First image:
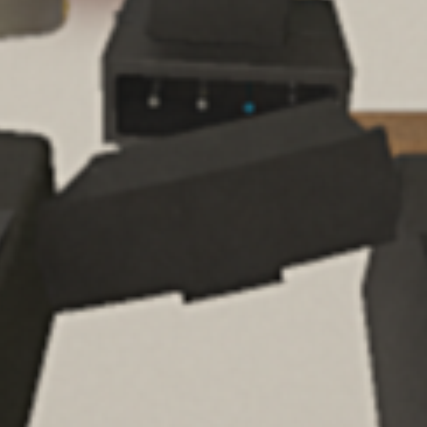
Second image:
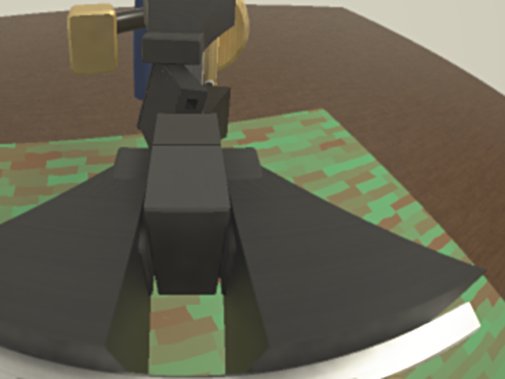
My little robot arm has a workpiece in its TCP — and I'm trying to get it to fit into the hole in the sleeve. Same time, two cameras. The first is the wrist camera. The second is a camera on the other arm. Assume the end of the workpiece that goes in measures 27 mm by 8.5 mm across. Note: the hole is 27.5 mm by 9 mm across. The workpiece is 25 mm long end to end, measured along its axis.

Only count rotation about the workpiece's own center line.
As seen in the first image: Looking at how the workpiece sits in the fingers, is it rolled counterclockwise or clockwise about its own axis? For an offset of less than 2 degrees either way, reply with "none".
counterclockwise
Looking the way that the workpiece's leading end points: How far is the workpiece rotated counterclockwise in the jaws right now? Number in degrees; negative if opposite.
17
